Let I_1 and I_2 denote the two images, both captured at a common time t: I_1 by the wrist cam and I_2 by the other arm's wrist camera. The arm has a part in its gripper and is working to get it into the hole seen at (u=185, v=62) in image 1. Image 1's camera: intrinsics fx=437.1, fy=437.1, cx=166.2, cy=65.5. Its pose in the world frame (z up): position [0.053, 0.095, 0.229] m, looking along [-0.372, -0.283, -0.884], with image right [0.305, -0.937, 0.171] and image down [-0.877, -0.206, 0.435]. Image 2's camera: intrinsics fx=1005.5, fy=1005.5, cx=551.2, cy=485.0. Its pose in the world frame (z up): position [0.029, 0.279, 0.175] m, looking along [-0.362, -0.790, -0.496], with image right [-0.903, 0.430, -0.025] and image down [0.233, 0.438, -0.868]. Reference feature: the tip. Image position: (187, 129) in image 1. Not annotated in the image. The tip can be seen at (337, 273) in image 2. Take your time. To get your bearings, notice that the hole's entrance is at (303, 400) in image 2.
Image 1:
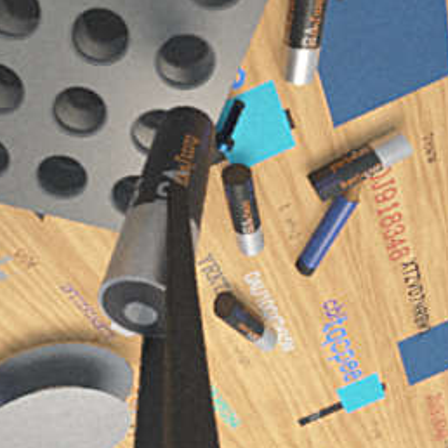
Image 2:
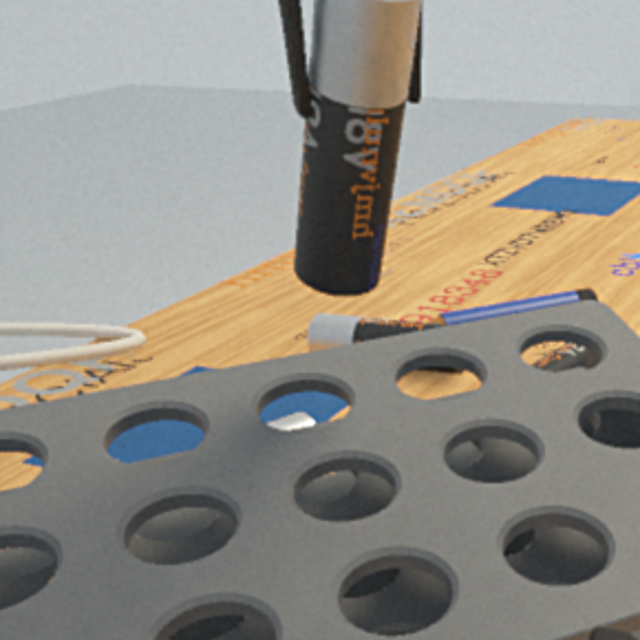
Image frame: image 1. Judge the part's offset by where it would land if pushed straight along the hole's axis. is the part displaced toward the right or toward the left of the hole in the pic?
toward the left

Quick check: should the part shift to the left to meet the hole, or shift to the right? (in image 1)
It should shift to the right.

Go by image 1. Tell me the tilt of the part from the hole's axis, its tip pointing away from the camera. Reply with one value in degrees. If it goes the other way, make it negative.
-4

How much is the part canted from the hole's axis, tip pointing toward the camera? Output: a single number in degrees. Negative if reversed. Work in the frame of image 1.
4

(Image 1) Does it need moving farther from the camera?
No.

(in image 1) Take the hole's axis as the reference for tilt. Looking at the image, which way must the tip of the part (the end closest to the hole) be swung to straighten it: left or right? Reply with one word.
left

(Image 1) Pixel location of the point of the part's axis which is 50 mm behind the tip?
(159, 238)

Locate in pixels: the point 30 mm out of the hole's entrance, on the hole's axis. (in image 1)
(188, 94)

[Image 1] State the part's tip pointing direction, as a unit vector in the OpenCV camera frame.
[0.19, -0.46, 0.87]

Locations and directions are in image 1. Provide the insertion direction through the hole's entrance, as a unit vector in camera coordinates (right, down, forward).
[0.00, -0.39, 0.92]

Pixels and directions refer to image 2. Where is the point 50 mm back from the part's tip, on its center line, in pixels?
(359, 74)

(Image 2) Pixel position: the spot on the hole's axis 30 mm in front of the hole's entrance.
(290, 296)

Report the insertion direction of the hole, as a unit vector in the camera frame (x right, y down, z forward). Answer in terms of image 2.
[-0.05, 0.78, 0.63]

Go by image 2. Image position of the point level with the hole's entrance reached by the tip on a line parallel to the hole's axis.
(347, 383)

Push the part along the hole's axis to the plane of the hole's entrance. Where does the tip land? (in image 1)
(183, 90)

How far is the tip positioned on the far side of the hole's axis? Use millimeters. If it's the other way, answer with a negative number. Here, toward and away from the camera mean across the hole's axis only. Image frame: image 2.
6.3

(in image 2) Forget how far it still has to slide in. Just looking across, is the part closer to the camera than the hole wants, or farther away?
farther away
